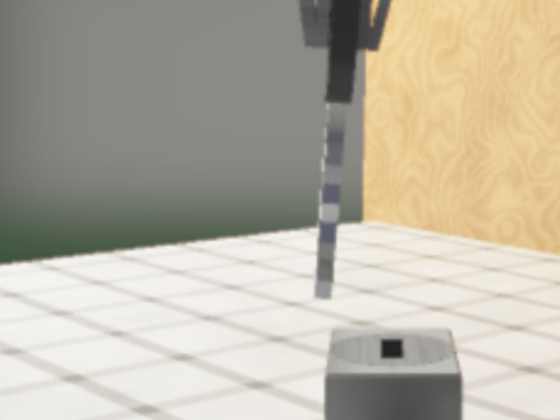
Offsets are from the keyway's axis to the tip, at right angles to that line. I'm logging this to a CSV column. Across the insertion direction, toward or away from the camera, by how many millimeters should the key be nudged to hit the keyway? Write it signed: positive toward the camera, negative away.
22.6
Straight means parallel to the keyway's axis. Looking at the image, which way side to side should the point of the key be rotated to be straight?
Right
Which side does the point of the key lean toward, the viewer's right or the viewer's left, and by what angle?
The viewer's left, 5°
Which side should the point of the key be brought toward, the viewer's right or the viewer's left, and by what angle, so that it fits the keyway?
The viewer's right, 5°
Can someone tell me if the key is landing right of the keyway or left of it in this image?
It's landing left of it.
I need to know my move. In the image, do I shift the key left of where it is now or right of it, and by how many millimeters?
Right of it, 8.5 mm
